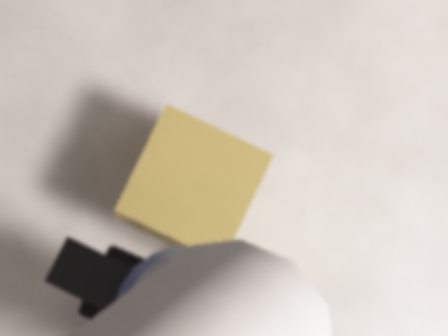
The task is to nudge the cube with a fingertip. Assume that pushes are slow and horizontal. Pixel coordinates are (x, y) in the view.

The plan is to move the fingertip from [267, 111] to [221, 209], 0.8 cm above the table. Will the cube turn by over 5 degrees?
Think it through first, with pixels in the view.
In the view, it goes mostly down.
The center of mass is at [191, 187]. Projected to the push's height, it's at [189, 191].
The push's line passes right of the center of mass.
Pushing down, right of the center of mass, turns it clockwise.
Answer: Yes.
